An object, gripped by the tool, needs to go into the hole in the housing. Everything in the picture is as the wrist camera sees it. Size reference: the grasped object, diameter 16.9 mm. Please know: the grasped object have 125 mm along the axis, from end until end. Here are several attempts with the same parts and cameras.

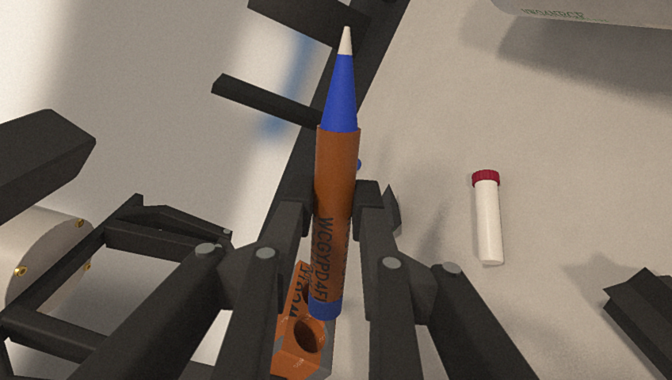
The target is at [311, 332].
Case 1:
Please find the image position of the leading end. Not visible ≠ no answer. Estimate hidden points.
[324, 309]

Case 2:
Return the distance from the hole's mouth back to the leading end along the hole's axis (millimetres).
10.7 mm

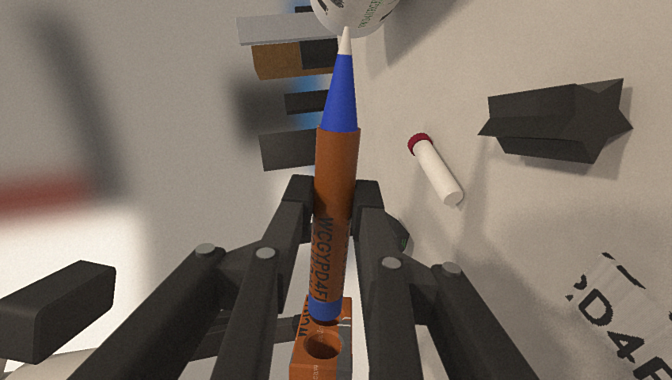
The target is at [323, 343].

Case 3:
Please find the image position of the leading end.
[324, 309]

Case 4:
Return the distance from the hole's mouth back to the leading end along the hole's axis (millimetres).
15.6 mm

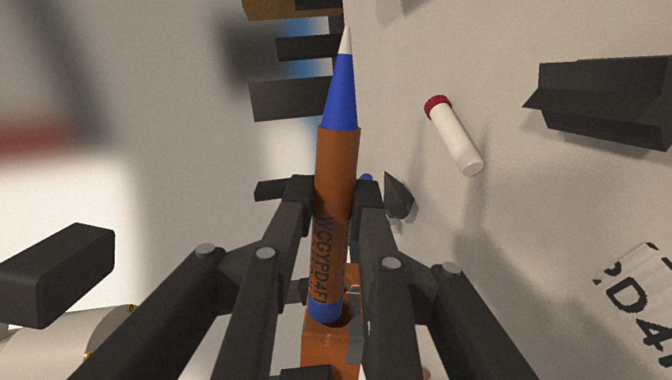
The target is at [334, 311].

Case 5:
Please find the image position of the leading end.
[324, 311]

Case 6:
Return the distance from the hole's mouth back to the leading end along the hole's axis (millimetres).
0.3 mm

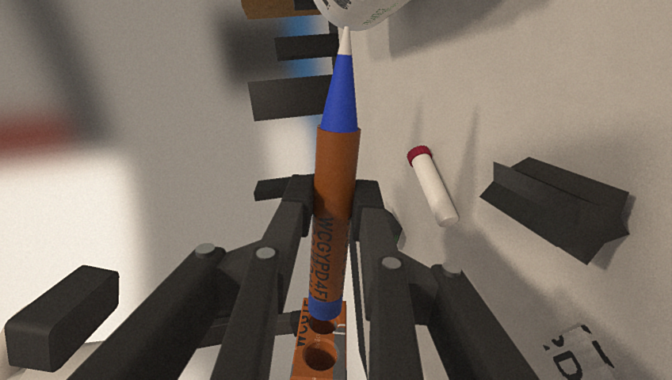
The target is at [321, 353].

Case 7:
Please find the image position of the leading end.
[324, 308]

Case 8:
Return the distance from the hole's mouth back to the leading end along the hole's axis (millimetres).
32.4 mm

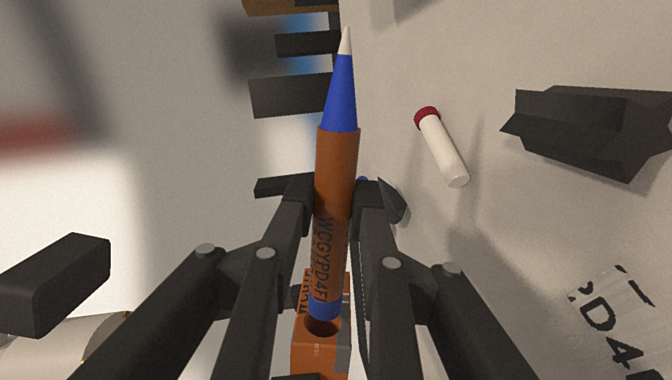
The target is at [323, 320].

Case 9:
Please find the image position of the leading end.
[324, 309]

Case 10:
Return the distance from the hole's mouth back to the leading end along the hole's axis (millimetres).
8.0 mm

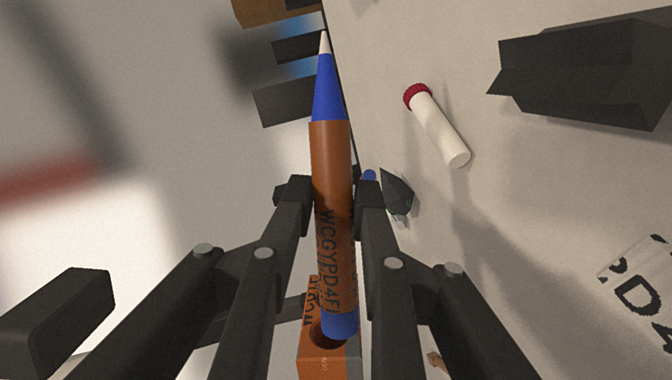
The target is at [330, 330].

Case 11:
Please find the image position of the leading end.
[340, 329]

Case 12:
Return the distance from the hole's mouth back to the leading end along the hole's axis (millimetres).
6.1 mm

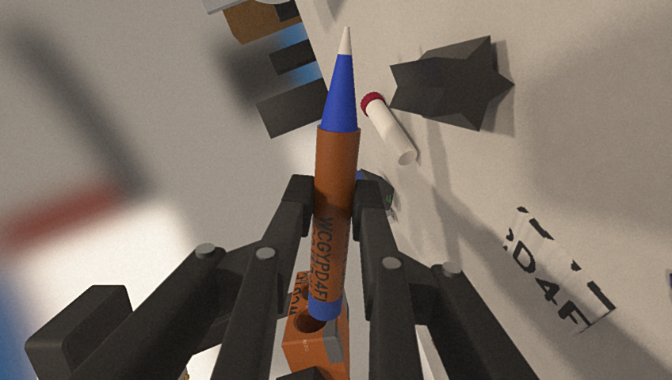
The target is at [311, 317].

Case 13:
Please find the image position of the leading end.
[324, 309]

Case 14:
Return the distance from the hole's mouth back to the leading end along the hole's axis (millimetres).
12.4 mm

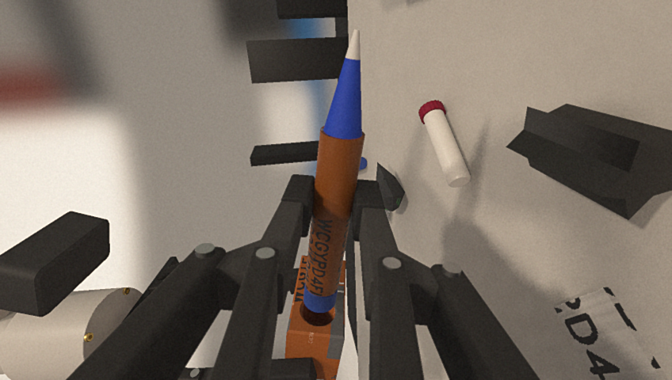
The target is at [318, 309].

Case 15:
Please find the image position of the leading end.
[319, 300]

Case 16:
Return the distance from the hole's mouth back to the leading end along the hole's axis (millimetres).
7.7 mm
